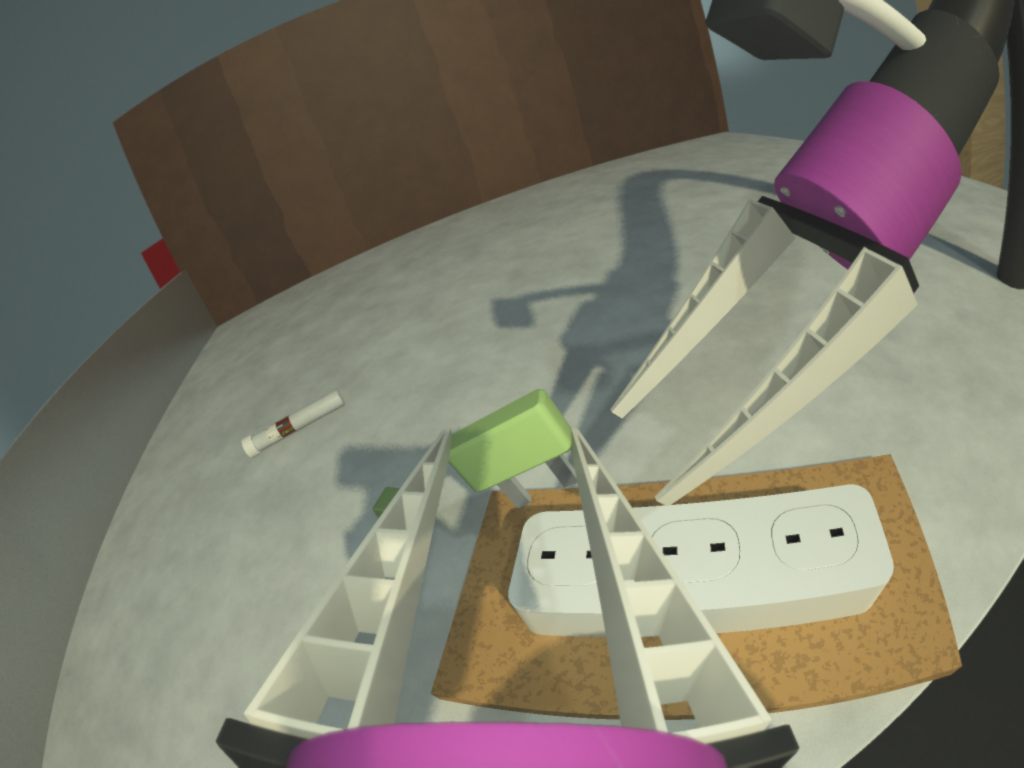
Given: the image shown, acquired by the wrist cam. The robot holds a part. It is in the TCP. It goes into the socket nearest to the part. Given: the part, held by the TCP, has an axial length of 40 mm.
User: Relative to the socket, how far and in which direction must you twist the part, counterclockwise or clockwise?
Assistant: Twist it 10° clockwise.
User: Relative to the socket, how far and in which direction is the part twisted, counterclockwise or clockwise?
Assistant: It's twisted 10° counterclockwise.
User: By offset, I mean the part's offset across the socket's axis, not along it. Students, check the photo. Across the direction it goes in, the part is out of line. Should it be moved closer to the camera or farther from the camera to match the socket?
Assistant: Farther
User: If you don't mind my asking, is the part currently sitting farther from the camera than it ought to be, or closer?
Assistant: closer
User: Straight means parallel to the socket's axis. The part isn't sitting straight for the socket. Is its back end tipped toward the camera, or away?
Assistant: Away
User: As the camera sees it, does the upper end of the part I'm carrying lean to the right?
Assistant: No
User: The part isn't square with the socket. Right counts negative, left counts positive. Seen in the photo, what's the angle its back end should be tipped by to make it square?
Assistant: -15°
